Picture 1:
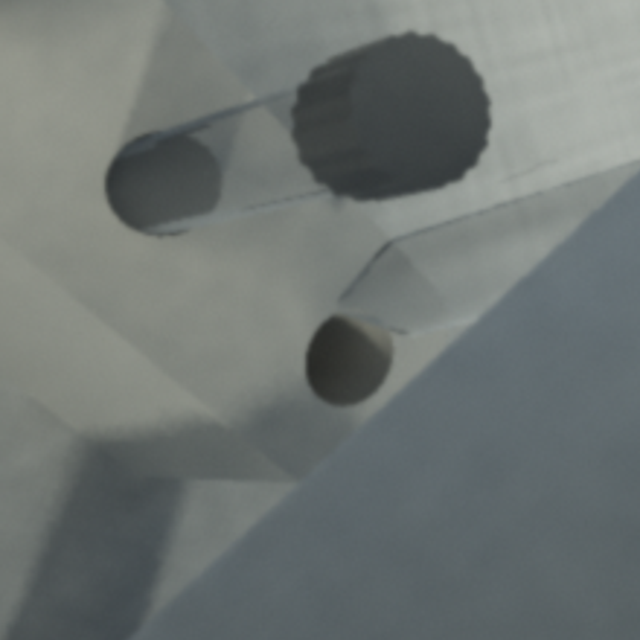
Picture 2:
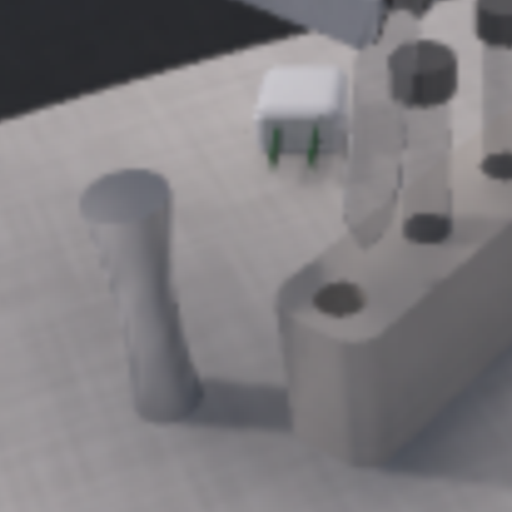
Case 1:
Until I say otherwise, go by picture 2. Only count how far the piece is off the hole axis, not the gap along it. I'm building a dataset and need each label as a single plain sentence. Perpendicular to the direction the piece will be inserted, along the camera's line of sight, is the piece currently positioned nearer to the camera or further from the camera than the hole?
It is positioned further from the camera.
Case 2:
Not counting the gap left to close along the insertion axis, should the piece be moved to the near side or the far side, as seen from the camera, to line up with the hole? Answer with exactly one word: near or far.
near
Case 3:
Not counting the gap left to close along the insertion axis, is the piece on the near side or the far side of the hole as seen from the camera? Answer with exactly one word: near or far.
far
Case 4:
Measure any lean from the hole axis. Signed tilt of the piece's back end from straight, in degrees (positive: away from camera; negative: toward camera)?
-7°
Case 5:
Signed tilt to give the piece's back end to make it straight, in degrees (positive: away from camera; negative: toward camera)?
+7°
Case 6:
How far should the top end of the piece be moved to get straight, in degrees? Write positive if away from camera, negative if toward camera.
+7°
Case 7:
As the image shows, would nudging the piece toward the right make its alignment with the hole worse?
Yes
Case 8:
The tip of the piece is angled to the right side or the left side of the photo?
It is angled to the left side.
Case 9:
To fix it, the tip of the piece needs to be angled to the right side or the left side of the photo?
It needs to be angled to the right side.
